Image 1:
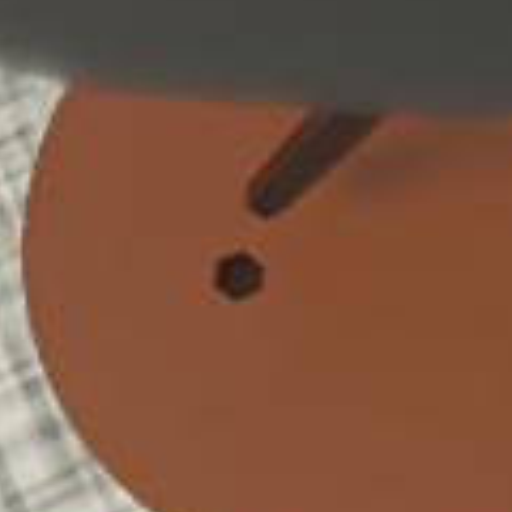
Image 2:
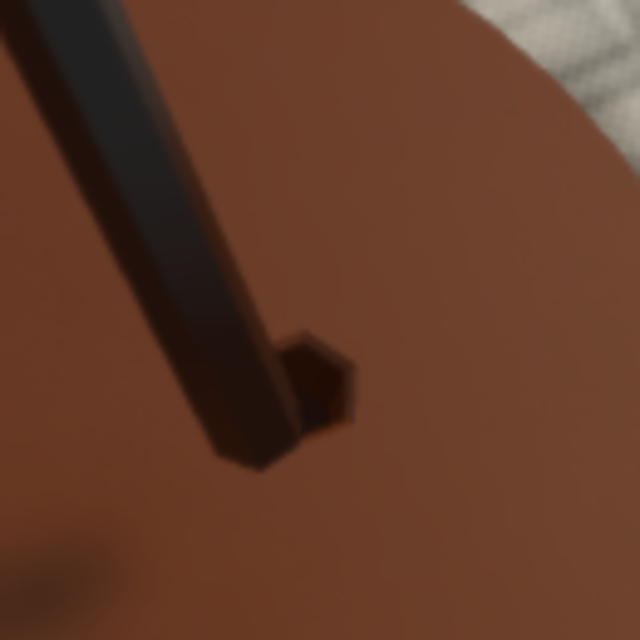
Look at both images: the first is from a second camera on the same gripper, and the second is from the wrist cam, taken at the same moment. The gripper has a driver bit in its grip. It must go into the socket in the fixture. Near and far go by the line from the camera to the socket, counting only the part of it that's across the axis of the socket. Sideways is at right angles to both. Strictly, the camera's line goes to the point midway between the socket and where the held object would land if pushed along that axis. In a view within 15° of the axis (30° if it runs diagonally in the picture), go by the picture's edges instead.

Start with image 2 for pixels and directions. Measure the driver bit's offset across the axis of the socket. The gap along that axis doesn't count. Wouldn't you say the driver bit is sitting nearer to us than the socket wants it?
Yes
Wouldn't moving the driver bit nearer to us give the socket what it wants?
No
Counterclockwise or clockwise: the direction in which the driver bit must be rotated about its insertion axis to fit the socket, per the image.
clockwise
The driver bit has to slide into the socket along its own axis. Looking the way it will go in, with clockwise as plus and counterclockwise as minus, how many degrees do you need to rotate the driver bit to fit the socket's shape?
+8°
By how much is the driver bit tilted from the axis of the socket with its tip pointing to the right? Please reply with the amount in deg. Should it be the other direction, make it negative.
20
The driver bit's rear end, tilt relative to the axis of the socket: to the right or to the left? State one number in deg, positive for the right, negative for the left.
-20
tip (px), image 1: (266,198)
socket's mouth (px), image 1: (239,273)
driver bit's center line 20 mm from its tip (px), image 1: (302,160)
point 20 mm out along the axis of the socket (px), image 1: (205,232)
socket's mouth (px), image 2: (301,387)
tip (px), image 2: (257,430)
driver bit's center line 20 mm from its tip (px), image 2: (176,261)
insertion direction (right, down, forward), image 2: [-0.02, 0.46, 0.89]
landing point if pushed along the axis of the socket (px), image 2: (231,493)
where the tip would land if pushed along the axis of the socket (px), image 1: (279,220)
